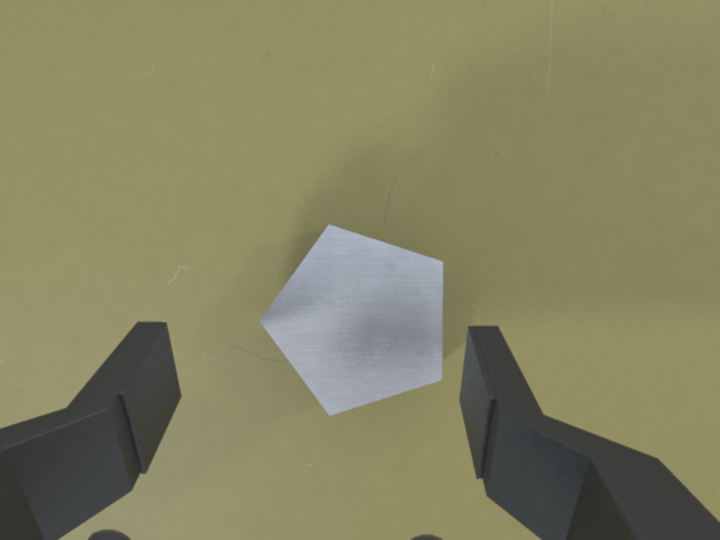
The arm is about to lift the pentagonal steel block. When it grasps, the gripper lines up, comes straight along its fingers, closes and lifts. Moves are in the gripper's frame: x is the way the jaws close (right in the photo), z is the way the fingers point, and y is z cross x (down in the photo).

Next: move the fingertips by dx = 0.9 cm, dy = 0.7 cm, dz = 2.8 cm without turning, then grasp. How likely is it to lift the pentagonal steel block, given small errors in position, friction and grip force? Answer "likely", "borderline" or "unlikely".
likely
